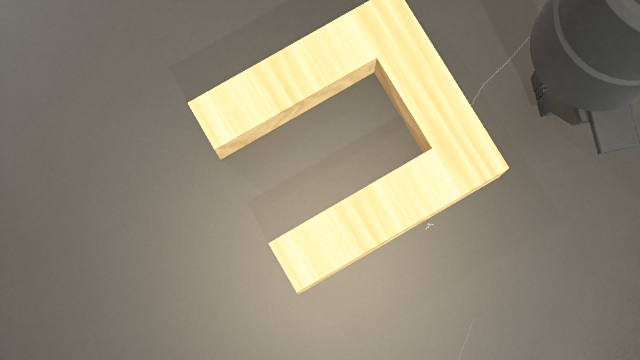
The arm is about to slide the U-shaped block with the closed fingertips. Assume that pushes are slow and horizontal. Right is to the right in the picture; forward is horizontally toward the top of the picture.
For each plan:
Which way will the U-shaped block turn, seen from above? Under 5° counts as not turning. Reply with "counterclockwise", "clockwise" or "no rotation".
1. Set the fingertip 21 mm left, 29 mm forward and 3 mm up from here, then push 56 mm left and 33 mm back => no rotation
